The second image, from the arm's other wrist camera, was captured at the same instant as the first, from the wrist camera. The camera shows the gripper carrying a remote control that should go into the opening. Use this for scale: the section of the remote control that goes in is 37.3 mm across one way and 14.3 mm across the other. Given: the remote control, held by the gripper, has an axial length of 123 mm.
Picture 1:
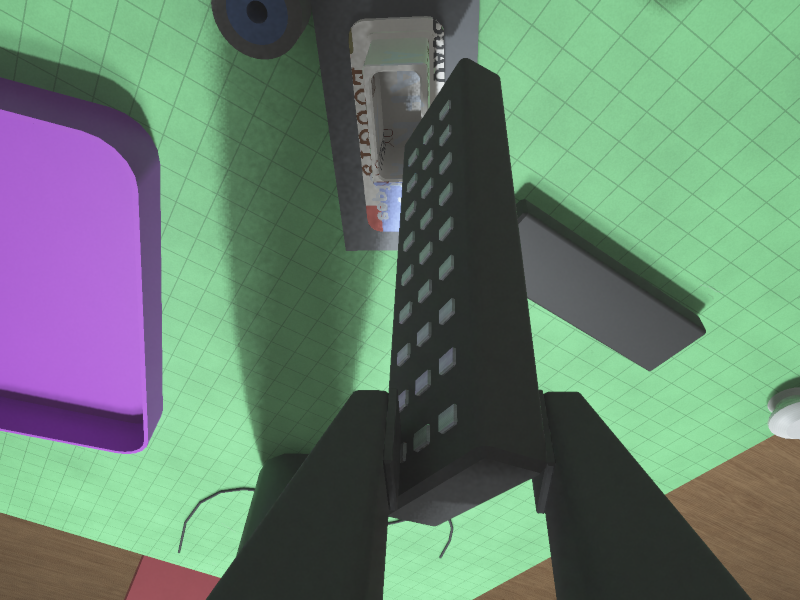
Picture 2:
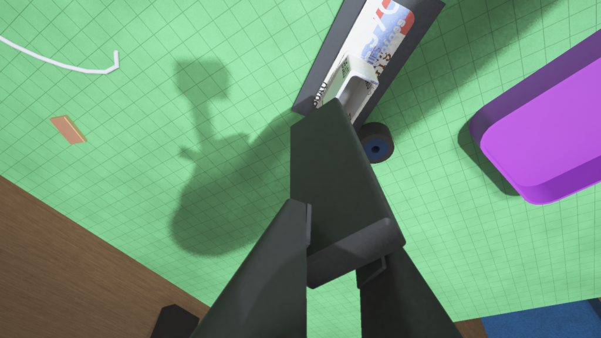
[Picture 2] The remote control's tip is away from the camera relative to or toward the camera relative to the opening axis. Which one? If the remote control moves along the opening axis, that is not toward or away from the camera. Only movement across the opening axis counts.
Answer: Away
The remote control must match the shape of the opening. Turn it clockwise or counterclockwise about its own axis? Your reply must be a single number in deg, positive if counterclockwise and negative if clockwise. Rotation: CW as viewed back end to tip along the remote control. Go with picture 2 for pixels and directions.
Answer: 31
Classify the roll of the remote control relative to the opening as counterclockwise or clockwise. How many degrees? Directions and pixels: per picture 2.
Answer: 31 degrees clockwise
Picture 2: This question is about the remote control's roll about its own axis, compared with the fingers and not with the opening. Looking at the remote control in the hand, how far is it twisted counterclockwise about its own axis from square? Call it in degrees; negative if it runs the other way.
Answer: -31
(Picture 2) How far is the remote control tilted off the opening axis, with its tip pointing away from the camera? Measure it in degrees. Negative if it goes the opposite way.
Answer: 10
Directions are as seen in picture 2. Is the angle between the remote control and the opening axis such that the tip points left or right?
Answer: Left
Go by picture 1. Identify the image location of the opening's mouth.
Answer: [398, 129]
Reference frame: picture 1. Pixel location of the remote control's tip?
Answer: [449, 112]
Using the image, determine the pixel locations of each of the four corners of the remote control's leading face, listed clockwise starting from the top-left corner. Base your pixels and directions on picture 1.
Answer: [464, 59], [496, 76], [437, 158], [408, 145]
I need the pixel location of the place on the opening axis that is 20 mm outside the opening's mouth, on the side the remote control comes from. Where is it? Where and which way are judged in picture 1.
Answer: [394, 154]
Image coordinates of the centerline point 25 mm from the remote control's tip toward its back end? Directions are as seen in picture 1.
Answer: [450, 162]
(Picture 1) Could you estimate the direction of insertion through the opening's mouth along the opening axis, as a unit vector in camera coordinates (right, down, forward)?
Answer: [0.05, -0.65, 0.76]
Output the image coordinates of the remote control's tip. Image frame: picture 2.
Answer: [317, 119]
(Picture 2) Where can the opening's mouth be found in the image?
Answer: [348, 104]
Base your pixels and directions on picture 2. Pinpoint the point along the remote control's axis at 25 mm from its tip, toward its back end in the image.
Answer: [321, 135]
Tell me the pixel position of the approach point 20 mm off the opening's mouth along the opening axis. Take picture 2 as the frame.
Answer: [350, 119]
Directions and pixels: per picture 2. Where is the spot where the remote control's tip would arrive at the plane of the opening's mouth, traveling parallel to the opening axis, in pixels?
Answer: [318, 107]
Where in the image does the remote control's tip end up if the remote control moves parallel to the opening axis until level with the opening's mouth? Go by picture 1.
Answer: [449, 94]
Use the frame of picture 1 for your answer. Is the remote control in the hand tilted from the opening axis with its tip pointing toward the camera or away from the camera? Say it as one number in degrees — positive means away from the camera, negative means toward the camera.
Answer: -11
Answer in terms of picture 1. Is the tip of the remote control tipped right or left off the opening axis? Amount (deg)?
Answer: 1 degree left
